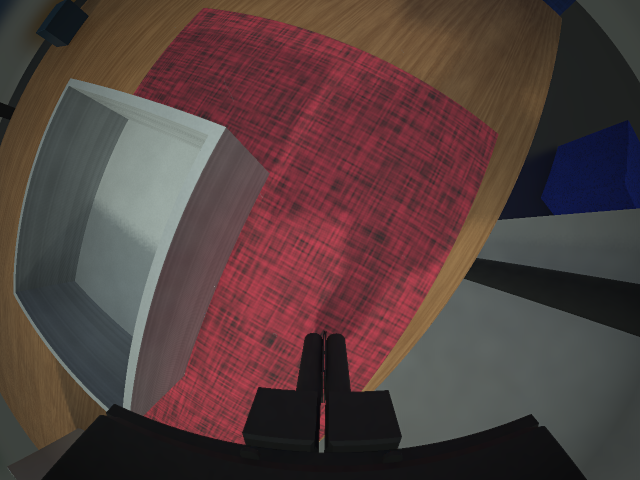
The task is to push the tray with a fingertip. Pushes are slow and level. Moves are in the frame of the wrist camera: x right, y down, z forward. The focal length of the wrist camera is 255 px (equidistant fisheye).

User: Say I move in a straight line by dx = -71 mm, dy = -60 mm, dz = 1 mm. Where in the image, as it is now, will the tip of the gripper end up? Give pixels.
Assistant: (183, 219)

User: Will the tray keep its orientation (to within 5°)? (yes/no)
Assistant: no

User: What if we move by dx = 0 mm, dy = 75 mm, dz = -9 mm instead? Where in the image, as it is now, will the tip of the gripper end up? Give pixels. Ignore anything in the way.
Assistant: (324, 460)

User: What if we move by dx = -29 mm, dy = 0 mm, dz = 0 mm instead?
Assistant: (264, 342)

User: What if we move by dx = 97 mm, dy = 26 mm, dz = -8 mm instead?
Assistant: (494, 373)

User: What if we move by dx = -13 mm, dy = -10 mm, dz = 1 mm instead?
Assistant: (297, 324)
